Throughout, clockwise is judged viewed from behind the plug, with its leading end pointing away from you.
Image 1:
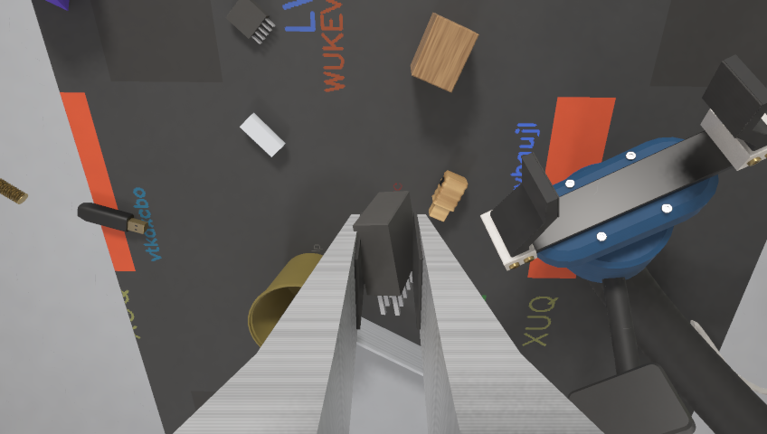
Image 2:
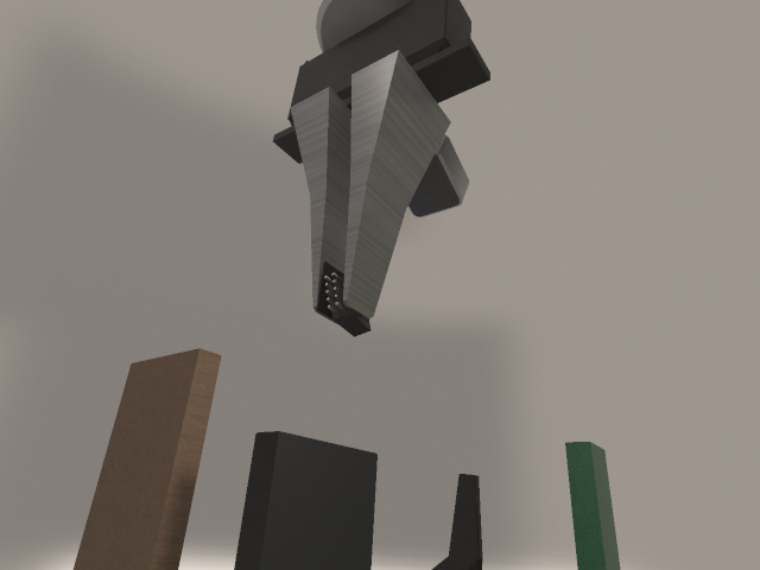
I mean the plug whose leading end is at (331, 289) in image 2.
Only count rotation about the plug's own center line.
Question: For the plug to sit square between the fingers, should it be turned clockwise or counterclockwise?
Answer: counterclockwise

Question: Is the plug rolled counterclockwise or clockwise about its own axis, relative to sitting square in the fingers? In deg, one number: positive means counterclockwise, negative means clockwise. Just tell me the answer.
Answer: -16.4
